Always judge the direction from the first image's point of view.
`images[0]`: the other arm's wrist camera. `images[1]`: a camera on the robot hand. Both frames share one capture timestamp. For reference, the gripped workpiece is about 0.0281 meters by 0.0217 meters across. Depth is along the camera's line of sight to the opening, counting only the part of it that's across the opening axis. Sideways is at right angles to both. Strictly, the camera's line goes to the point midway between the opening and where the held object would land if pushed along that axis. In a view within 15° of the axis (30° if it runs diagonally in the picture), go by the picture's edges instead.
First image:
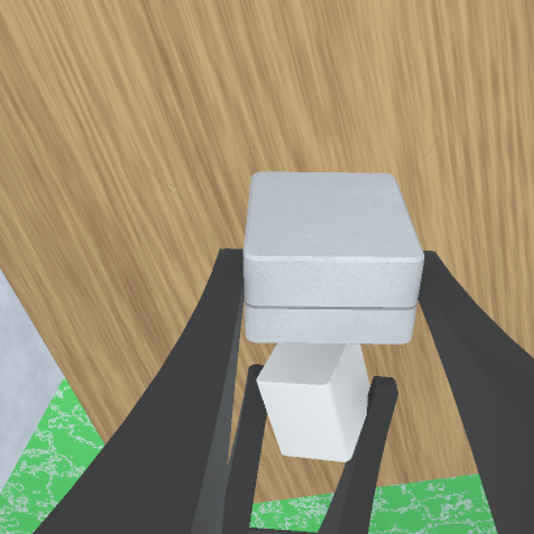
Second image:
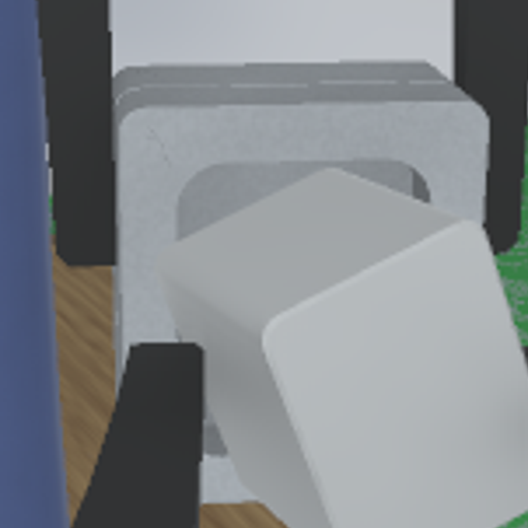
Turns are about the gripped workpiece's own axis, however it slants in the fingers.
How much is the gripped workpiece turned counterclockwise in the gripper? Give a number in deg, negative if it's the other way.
-21.9
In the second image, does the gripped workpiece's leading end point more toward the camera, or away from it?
Away
